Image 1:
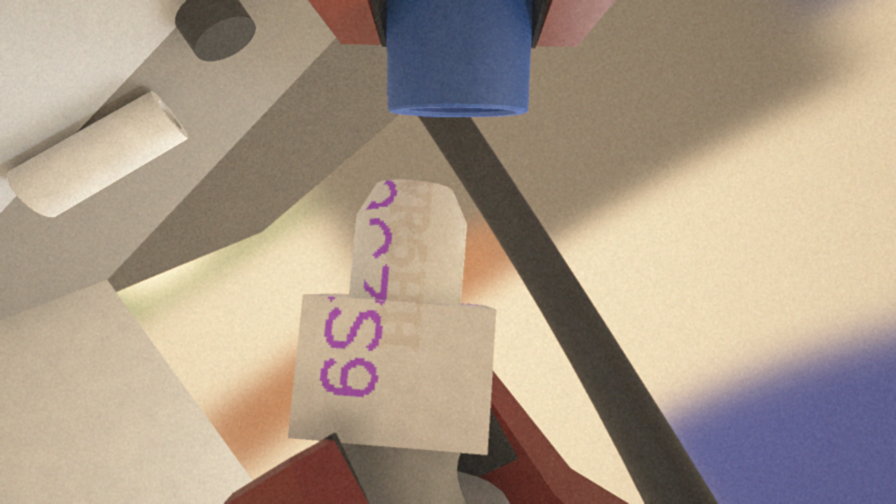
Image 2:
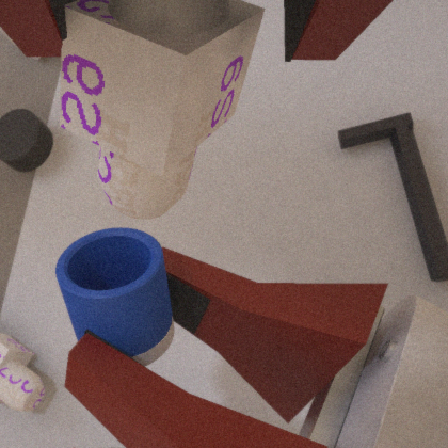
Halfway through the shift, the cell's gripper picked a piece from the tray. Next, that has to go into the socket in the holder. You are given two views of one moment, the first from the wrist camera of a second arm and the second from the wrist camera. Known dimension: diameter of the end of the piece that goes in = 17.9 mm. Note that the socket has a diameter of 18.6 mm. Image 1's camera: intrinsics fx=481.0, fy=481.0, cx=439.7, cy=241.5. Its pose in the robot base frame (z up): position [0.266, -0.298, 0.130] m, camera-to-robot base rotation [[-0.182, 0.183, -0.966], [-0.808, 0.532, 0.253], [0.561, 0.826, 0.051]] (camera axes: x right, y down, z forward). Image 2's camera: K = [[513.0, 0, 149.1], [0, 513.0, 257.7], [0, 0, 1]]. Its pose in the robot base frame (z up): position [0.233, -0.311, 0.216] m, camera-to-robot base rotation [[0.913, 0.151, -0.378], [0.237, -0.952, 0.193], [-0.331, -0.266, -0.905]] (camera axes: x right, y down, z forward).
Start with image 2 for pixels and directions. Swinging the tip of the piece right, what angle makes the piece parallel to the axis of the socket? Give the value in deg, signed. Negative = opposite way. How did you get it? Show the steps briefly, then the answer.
Tip at [139, 198]
30 mm back along its center line: [163, 56]
If it were straight, that would be at [113, 49]
The difference has a component of 45.8 px right
At about 5.99 px/mm, that's 45.8 / 5.99 = 7.6 mm
Its tail end leans asin(7.6 / 30) = 15° that way, so its tip points left
Final answer: 15

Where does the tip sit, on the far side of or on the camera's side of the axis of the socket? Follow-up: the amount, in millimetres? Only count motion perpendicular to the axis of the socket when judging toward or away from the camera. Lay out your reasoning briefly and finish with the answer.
Image 2: tip at [139, 198], socket at [108, 258]
Image 1: tip at [414, 188], socket at [457, 112]
Let g be the gap along the axis, d the offset away from image 2's camera, and s the offset to the right in image 2
s ≈ 8.9 mm
In image 2 it looks 10.5 mm out along the axis: 0.79 g + 0.62 d - 0.03 s = 10.5
In image 1 it looks -6.9 mm across the axis (right is positive): -0.76 d - 0.65 s = -6.9
Solving: g = 12.5 mm, d = 1.5 mm
Final answer: 1.5 mm to the far side

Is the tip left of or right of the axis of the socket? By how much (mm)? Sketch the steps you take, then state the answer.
Tip at [139, 198], socket at [108, 258]
Gap along the axis ≈ 12.6 mm
Pushed straight in, it lands at [147, 246]
Its miss has a component of 40.6 px right
Scale that way ≈ 4.56 px/mm
Offset = 40.6 / 4.56 = 8.9 mm
Final answer: 8.9 mm right

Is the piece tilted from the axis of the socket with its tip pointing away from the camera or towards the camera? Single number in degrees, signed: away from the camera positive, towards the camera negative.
8
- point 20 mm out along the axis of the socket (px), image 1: [455, 228]
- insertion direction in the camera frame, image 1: [0.01, -0.98, -0.19]
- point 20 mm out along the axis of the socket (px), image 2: [89, 179]
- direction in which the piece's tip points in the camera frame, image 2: [-0.14, 0.70, 0.70]
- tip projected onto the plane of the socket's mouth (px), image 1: [414, 109]

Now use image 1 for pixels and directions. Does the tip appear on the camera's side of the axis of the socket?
yes

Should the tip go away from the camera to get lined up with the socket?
yes
